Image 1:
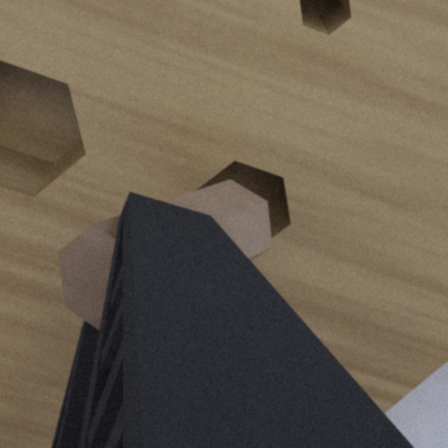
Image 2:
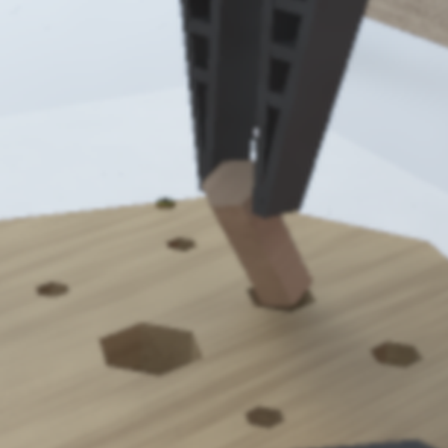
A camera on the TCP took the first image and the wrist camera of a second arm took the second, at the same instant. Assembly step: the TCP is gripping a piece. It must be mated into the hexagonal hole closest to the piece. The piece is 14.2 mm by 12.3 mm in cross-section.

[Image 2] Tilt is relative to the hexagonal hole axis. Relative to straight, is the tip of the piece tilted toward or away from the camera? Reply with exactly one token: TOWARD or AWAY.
AWAY
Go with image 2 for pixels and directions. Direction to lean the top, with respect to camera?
Away from the camera.
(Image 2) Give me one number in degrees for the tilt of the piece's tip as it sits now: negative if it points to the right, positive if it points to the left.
-21°
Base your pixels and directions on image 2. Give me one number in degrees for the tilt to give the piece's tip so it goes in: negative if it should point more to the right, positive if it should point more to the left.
+21°
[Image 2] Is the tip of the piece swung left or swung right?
It's swung right.
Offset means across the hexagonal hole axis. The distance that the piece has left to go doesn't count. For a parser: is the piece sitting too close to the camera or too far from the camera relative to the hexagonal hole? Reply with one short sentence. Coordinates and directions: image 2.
It is too close to the camera.
